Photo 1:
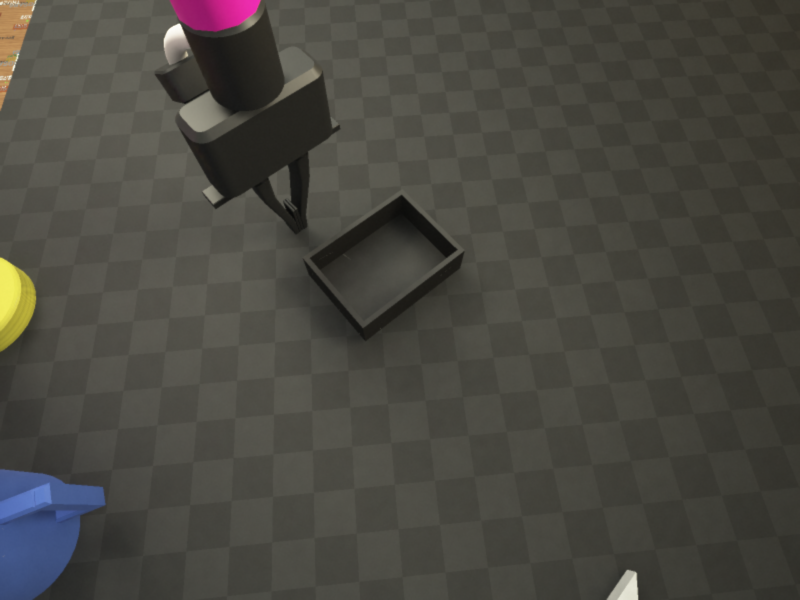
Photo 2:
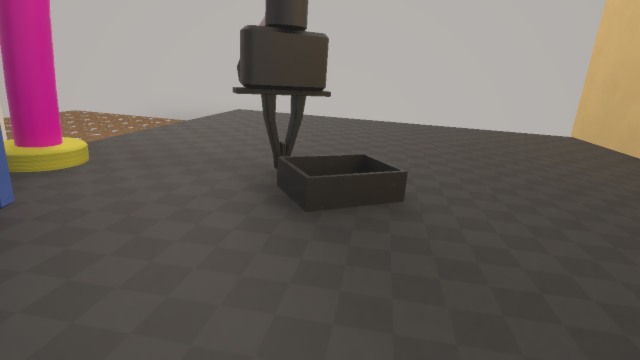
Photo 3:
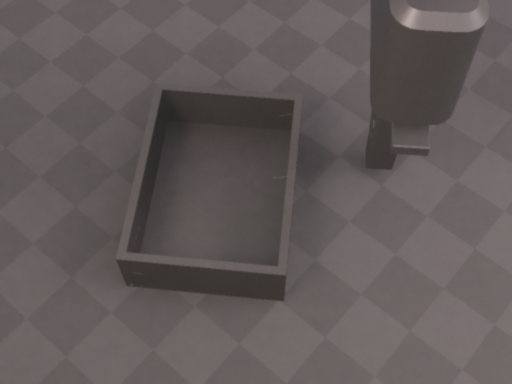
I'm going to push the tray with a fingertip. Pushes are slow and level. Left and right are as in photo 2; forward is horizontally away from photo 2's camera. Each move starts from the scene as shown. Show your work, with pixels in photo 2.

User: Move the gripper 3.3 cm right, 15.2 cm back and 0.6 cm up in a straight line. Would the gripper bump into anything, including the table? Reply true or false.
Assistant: Path of the gripper's tip: (281, 168) to (304, 214)
Height above the table: 0.6 cm to 1.2 cm
After 3.7 cm, a finger hits the tray at (279, 156).
Answer: true

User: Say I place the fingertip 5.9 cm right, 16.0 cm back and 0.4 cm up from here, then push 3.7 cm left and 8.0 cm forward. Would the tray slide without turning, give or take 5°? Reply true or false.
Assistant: Center of mass: (339, 182)
Path: (338, 222) to (295, 186)
Looking along the push, its line passes 4.6 cm left of the center of mass.
Pushing on the left turns it clockwise.
Answer: false

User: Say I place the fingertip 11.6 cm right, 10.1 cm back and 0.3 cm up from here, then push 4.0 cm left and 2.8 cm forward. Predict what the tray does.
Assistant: Center of mass: (339, 182)
Path: (398, 201) to (352, 189)
Looking along the push, its line passes 0.2 cm left of the center of mass.
That leaves almost no lever to turn it.
Answer: It slides along with almost no turn.

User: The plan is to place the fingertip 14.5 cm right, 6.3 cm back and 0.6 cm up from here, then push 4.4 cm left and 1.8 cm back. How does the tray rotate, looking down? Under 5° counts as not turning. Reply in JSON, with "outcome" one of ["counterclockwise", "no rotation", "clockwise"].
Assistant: Center of mass: (339, 182)
Path: (420, 187) to (379, 189)
Looking along the push, its line passes 3.2 cm left of the center of mass.
Pushing on the left turns it clockwise.
Answer: {"outcome": "clockwise"}

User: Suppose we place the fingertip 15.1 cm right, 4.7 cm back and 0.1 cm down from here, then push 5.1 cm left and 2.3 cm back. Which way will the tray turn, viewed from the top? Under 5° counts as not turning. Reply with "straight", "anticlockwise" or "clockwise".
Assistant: Center of mass: (339, 182)
Path: (420, 190) to (375, 194)
Looking along the push, its line passes 2.3 cm left of the center of mass.
Pushing on the left turns it clockwise.
Answer: clockwise

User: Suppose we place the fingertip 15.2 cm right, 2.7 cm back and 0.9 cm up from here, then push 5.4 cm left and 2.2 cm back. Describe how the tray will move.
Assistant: Center of mass: (339, 182)
Path: (418, 175) to (372, 177)
Looking along the push, its line passes 0.2 cm left of the center of mass.
That leaves almost no lever to turn it.
Answer: It slides along with almost no turn.
